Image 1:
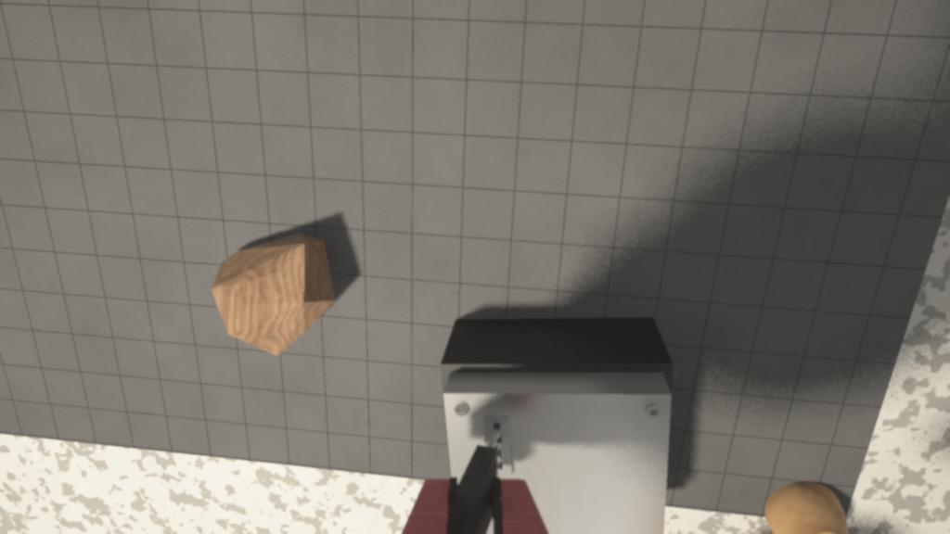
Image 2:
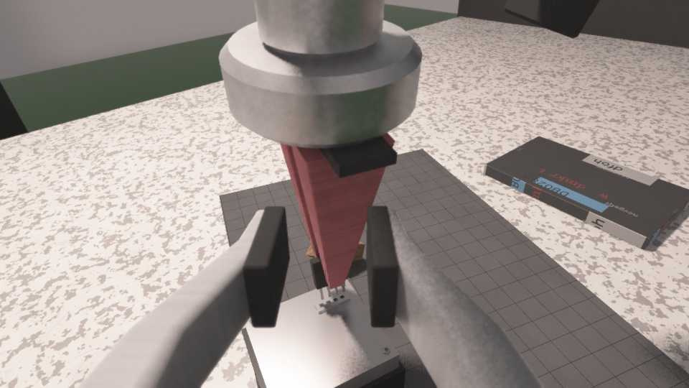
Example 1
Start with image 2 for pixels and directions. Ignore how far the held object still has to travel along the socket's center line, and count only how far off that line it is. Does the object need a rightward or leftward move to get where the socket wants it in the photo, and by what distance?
Leftward, 1 mm

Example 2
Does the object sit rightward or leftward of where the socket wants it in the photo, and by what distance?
Rightward, 1 mm

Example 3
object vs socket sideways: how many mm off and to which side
1 mm, right

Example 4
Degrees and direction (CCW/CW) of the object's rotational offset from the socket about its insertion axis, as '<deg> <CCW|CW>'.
4 CW

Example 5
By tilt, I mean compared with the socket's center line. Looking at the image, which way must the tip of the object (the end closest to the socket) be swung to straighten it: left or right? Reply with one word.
left

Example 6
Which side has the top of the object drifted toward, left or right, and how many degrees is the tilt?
Left, 4°

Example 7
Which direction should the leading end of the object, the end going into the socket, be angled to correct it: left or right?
left

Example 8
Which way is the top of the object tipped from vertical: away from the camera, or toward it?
away

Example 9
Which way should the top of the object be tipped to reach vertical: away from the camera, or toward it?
toward
